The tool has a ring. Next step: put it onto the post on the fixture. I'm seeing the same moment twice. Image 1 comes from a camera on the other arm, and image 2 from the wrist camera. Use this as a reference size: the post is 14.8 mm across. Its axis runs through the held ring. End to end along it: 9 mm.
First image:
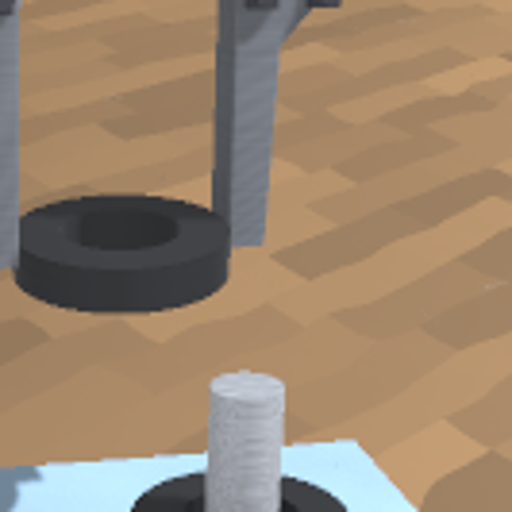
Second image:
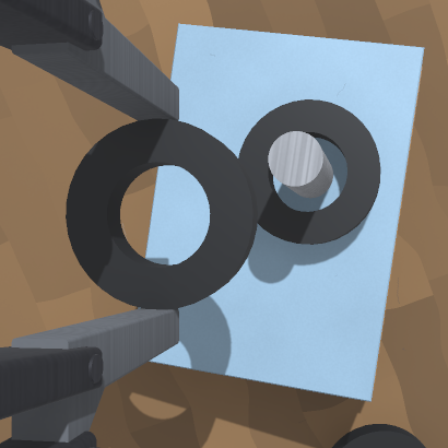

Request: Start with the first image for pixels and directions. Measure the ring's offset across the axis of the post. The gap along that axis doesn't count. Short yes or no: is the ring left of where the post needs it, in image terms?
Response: Yes

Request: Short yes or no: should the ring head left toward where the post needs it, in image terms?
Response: No

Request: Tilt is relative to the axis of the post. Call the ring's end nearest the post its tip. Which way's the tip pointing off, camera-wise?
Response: Away from the camera.

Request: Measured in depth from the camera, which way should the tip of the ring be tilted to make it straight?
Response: Toward the camera

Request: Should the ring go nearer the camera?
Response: Yes

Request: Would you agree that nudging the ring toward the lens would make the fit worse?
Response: No

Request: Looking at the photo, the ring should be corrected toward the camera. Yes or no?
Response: Yes
